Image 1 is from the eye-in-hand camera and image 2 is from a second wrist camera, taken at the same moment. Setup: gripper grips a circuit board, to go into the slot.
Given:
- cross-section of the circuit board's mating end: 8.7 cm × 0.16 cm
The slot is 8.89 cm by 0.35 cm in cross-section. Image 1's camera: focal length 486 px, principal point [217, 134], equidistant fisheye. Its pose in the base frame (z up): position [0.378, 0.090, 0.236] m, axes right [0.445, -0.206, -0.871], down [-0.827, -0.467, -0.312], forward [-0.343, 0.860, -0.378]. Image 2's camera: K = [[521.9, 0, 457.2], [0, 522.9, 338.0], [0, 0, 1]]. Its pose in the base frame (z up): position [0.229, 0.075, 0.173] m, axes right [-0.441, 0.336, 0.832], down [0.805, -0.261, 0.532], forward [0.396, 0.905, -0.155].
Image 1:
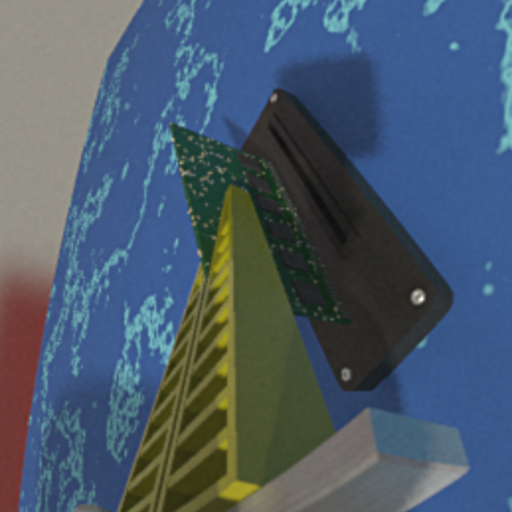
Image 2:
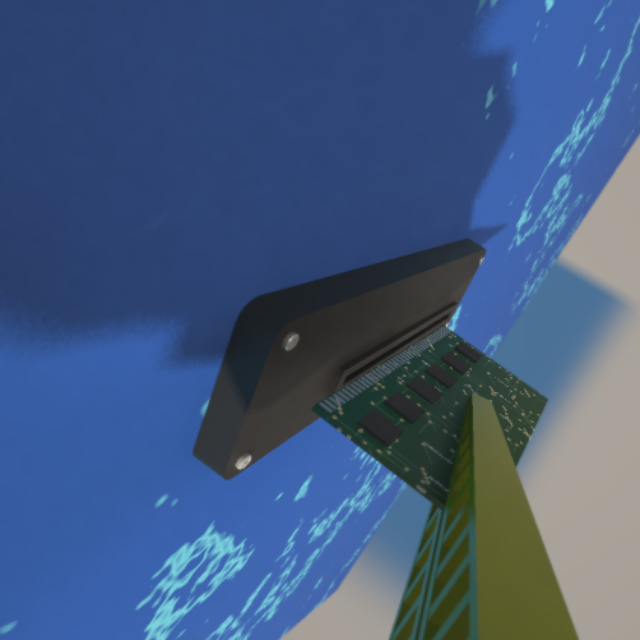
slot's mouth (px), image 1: [300, 172]
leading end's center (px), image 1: [304, 230]
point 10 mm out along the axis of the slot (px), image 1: [280, 165]
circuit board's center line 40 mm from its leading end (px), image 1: [208, 198]
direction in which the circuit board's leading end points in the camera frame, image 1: [0.85, 0.35, 0.40]
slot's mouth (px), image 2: [408, 340]
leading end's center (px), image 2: [393, 357]
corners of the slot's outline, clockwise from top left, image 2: [346, 376], [451, 311], [448, 317], [342, 385]
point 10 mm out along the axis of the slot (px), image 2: [430, 355]
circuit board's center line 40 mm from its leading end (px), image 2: [500, 434]
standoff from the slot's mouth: 6 mm
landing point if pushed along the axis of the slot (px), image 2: [377, 346]
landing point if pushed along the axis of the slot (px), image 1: [318, 234]

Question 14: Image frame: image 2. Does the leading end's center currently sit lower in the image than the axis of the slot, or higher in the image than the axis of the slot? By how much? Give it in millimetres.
lower, 7 mm

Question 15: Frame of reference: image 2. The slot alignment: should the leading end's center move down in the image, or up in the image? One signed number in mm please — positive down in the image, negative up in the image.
-7

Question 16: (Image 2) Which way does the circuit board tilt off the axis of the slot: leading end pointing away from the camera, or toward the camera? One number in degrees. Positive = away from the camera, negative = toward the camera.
-1

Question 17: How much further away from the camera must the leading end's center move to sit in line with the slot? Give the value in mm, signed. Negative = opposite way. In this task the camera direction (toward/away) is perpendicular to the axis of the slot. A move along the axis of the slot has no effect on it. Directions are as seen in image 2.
31

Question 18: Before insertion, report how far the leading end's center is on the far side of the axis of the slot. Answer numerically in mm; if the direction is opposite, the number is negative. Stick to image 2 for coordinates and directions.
-31

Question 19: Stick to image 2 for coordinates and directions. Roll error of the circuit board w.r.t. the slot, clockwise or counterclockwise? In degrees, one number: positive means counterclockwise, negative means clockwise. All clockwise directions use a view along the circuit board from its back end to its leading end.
-2

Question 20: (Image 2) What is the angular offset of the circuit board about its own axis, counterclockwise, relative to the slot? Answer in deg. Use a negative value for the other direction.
-2

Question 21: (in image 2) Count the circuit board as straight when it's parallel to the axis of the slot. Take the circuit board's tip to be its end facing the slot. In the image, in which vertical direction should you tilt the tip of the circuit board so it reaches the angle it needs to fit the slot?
Down

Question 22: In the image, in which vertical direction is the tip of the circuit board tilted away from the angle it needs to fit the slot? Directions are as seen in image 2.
Up
